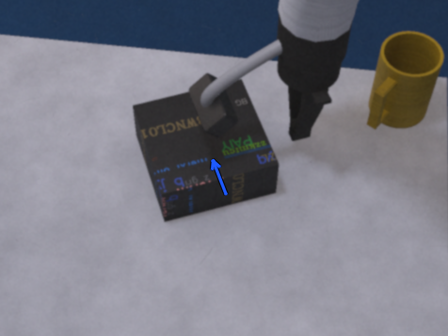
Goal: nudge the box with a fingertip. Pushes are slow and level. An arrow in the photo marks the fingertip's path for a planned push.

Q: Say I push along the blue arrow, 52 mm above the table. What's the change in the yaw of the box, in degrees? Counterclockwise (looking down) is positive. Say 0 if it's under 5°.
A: 0
